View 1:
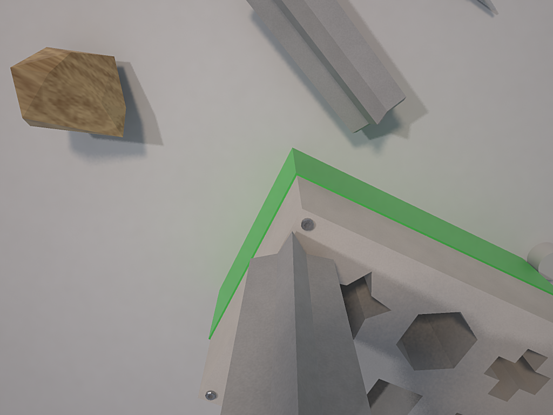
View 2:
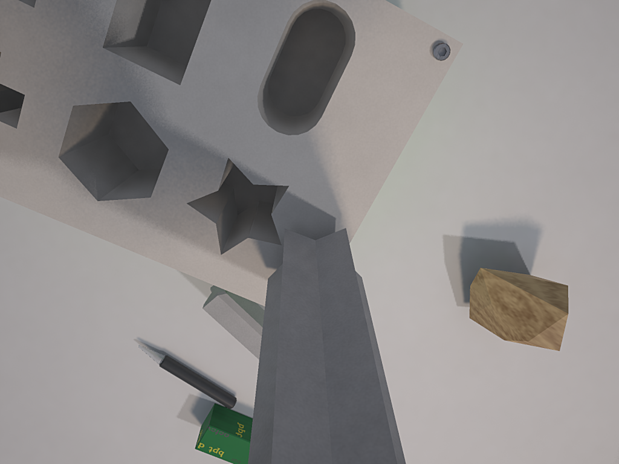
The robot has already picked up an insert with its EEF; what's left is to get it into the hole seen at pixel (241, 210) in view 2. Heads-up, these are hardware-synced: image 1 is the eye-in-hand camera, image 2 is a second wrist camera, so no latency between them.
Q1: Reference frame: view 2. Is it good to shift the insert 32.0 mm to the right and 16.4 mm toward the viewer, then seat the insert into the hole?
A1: Not yet. That move goes the wrong way. Swing the insert's tail end 3.4° toward the viewer, pivoting on its tip. Roll it 26.0° clockwise, as seen from its tail end. Move the insert 32.0 mm to the left and 16.4 mm toward the viewer. Then guide it straight in.
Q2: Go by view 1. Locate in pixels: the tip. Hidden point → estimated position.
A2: (291, 270)
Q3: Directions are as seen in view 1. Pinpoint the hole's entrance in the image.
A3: (349, 305)
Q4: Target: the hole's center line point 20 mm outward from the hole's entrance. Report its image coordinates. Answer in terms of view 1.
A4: (356, 332)
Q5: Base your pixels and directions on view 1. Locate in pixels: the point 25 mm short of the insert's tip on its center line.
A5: (292, 298)
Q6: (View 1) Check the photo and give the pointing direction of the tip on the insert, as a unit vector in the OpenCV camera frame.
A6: [0.02, -0.32, 0.95]
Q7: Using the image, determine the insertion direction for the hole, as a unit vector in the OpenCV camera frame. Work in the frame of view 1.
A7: [0.00, -0.38, 0.93]
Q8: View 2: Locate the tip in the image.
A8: (315, 263)
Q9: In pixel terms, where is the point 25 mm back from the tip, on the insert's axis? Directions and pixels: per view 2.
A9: (317, 298)
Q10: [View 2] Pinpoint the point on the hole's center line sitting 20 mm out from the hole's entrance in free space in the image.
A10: (233, 229)
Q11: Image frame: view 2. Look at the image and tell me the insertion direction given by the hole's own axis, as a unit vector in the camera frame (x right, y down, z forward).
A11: [0.00, -0.38, 0.92]
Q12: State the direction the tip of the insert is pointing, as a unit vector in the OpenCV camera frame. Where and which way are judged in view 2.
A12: [-0.02, -0.44, 0.90]
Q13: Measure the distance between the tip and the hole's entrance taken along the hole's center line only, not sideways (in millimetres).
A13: 2.6
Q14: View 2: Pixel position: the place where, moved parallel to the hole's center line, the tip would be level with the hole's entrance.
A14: (315, 260)
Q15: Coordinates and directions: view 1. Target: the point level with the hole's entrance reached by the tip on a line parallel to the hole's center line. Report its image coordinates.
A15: (291, 267)
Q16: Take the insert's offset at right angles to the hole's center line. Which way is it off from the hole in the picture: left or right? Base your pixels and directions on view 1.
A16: Left
